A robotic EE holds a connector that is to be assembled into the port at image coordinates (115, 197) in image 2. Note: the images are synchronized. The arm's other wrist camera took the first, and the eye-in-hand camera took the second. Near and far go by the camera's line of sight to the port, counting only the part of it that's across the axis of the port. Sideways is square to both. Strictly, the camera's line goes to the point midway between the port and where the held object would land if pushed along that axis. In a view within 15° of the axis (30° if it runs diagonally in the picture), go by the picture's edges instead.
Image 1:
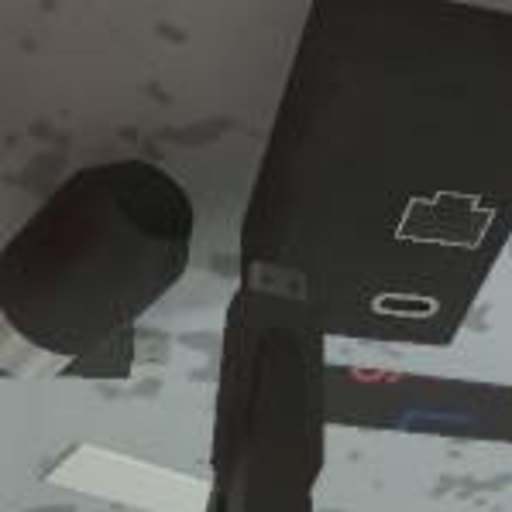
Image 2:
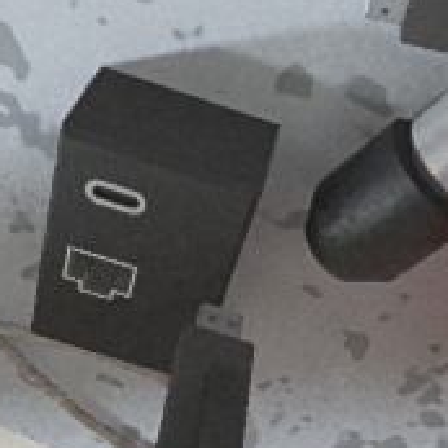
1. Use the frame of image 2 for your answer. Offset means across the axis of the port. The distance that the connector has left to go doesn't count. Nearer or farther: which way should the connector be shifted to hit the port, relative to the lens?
Nearer
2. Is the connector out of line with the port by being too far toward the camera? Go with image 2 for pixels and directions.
No
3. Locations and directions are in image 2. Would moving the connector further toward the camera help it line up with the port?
Yes
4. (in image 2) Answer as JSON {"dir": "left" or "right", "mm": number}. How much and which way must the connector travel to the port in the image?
{"dir": "left", "mm": 24.8}
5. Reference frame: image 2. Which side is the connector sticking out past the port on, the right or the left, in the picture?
right
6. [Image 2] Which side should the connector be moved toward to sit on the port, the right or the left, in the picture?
left
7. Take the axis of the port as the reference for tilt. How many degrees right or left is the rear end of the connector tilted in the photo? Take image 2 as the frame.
5.1° right.
